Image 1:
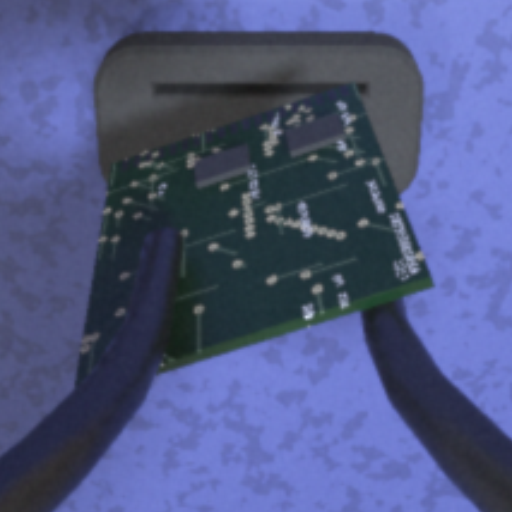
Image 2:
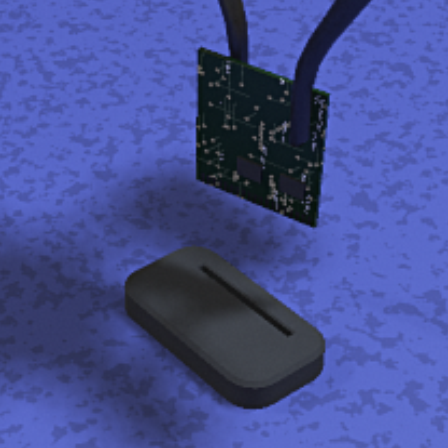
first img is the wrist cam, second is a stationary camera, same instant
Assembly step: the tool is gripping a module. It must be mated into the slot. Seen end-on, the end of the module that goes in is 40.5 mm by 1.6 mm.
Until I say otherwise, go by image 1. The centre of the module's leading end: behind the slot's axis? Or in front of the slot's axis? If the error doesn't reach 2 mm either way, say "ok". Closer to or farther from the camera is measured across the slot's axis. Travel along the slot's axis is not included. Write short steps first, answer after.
Image 1: leading end at x=233, y=126, slot at x=260, y=90
Image 2: leading end at x=255, y=202, slot at x=244, y=298
Let g be the gap along the axis, d the offset away from image 1's camera, and s the offset to the right in image 1
s ≈ -4.4 mm
In image 1 it looks 5.8 mm out along the axis: 0.38 g + 0.92 d + 0.03 s = 5.8
In image 2 it looks 28.4 mm out along the axis: 0.76 g - 0.41 d - 0.5 s = 28.4
Solving: g = 31.0 mm, d = -6.4 mm
=> In front
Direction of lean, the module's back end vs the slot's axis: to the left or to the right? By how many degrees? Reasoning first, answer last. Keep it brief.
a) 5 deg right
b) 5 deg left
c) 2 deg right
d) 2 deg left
Leading end at x=233, y=126
30 mm back along its center line: x=243, y=238
If it were straight, that would be at x=224, y=226
The difference has a component of 19.2 px to the right
At about 7.96 px/mm, that's 19.2 / 7.96 = 2.4 mm
Its back end leans asin(2.4 / 30) = 5° that way, so its leading end points to the left
=> a
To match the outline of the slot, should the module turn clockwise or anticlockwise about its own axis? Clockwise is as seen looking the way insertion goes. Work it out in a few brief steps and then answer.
Across its leading end, its midline runs from x=114, y=166 to x=354, y=85
Matched to the slot, that would run from x=104, y=130 to x=359, y=122
So it's rolled about 19° anticlockwise
=> Clockwise
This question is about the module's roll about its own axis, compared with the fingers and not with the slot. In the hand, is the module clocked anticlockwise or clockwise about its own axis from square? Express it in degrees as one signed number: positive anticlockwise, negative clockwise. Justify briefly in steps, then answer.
Across its leading end, its midline runs from x=114, y=166 to x=354, y=85
Square in the fingers, that would run from x=104, y=131 to x=359, y=121
So it's rolled about 19° anticlockwise
=> +19
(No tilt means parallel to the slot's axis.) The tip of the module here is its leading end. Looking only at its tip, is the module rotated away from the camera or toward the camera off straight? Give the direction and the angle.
Toward the camera, 3°
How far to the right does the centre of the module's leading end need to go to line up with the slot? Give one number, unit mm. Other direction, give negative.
+4.4
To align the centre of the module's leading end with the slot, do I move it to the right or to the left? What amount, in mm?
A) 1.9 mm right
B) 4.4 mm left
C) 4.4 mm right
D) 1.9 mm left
C
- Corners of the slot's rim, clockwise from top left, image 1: x=153, y=84, x=367, y=84, x=366, y=95, x=154, y=95
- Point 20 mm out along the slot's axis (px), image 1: x=259, y=134
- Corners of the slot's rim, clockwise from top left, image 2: x=198, y=266, x=204, y=263, x=293, y=332, x=287, y=335
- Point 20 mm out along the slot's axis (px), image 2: x=246, y=246
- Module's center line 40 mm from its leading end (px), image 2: x=261, y=95
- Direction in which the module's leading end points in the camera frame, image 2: [0.03, 0.75, 0.66]
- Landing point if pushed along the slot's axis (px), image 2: x=251, y=283
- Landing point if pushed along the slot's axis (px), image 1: x=239, y=58
